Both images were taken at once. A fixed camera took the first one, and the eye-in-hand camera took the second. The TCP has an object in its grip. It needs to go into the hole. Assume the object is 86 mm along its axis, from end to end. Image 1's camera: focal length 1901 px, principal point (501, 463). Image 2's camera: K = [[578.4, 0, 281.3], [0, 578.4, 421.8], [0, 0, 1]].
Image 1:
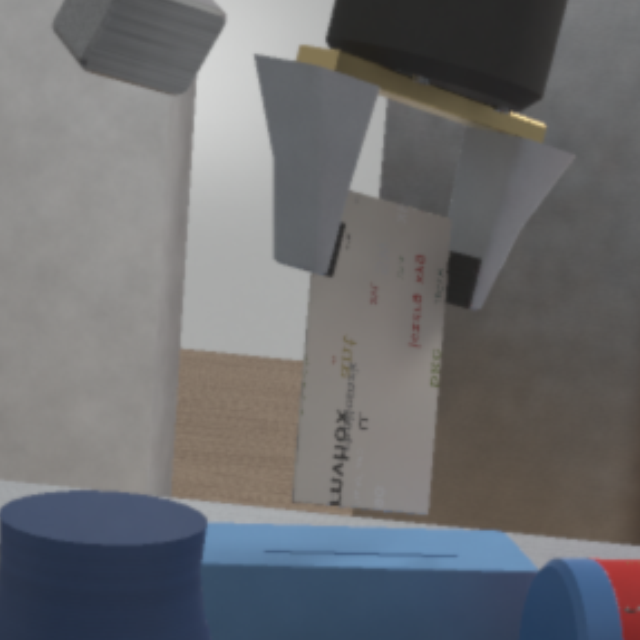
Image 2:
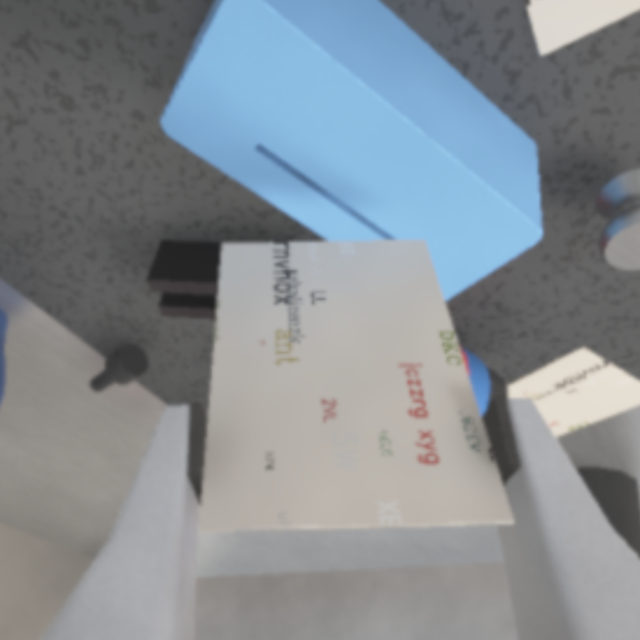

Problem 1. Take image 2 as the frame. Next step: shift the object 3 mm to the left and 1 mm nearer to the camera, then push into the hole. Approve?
No. That move goes the wrong way. Tilt the object's back end 9.9 degrees to the left and 11.8 degrees further from the camera, pivoting on its tip. Roll it 34.8 degrees clockwise, as seen from its back end. Move the object 3 mm to the right and 1 mm nearer to the camera. Then slide it straight in.
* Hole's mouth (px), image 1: (362, 554)
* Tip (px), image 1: (362, 508)
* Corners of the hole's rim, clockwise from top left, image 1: (264, 550), (456, 555), (458, 557), (265, 552)
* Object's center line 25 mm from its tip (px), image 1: (369, 418)
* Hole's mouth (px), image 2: (340, 204)
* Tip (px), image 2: (323, 242)
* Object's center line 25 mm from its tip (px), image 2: (330, 301)
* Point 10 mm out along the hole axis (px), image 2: (336, 230)
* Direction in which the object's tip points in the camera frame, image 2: [-0.02, -0.77, 0.64]
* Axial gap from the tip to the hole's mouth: 14 mm
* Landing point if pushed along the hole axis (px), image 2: (330, 207)
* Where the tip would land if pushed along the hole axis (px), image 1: (358, 556)
